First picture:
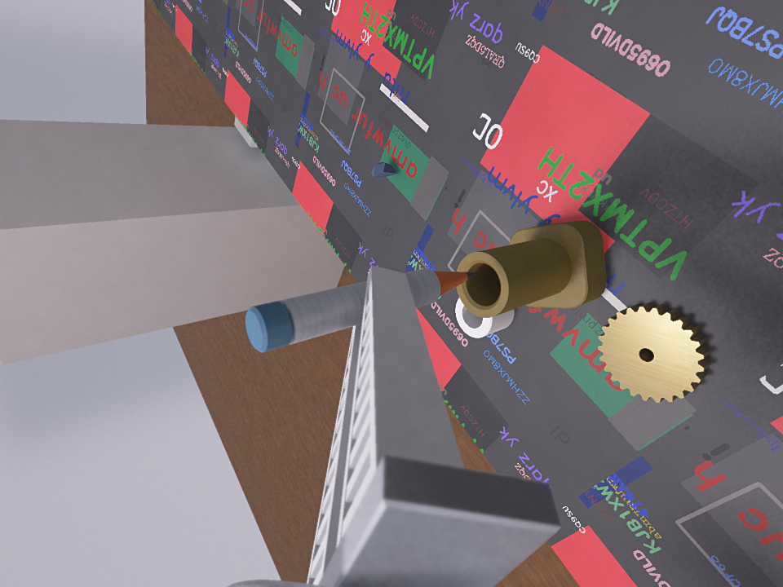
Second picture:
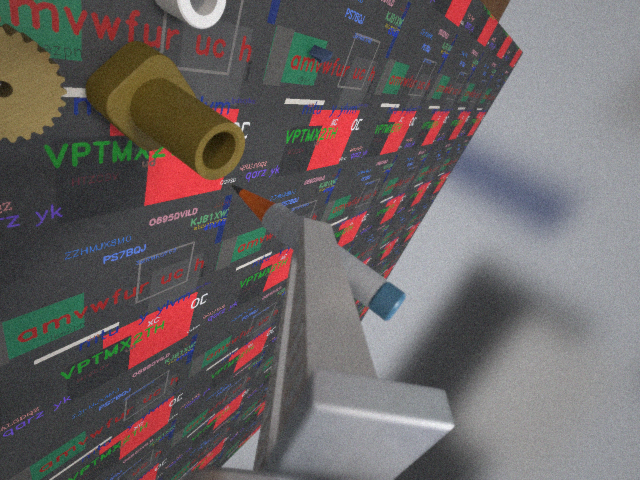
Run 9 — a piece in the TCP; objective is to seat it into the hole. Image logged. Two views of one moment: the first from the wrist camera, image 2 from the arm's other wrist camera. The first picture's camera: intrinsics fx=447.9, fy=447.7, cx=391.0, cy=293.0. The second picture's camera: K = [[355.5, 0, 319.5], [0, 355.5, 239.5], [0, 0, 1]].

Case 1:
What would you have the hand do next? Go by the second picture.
Shift the piece 10 mm toward the top of the picture and 5 mm nearer to the camera. Then slide it straight in.

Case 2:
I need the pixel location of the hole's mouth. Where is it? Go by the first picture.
(480, 285)

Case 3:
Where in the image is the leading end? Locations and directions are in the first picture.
(474, 273)

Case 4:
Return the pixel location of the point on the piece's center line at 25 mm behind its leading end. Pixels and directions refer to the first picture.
(430, 285)

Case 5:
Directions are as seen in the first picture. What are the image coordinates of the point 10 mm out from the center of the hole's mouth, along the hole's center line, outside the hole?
(465, 289)

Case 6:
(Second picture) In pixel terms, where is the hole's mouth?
(221, 152)

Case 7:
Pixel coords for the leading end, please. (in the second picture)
(232, 185)

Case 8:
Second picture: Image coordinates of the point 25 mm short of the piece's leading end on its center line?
(270, 213)

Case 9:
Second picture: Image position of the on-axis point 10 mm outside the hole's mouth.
(235, 162)

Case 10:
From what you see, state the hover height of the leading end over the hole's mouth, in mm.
12

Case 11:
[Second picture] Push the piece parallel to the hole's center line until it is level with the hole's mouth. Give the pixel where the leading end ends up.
(215, 172)

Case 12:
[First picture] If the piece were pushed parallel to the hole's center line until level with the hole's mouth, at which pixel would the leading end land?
(494, 269)
